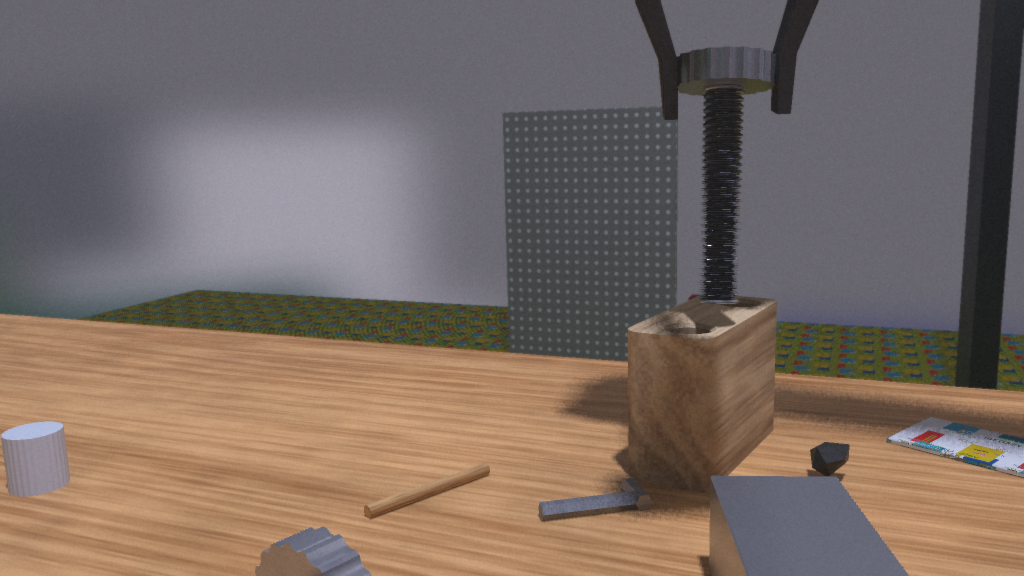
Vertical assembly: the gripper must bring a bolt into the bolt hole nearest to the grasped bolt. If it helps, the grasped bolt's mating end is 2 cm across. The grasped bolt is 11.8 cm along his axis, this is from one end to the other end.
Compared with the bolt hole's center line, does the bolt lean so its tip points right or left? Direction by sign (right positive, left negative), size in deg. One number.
-1

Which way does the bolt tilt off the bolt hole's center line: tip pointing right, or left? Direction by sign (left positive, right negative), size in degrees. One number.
1

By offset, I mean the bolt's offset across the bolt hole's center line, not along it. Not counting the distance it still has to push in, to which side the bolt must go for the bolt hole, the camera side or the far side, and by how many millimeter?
To the camera side, 9.4 mm.

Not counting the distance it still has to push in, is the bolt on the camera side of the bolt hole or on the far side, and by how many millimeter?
On the far side, 9.4 mm.

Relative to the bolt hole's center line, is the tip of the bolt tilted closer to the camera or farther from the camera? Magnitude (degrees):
Closer, 8°

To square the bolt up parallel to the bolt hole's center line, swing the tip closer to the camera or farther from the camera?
Farther
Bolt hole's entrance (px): (690, 328)
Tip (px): (718, 302)
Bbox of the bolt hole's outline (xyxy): [668, 323, 711, 333]
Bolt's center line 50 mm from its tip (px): (720, 200)
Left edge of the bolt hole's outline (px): (668, 327)
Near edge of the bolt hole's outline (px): (689, 333)
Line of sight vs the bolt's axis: 87°
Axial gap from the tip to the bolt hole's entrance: 10.9 mm
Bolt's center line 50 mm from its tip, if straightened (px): (719, 200)
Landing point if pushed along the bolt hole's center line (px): (717, 324)
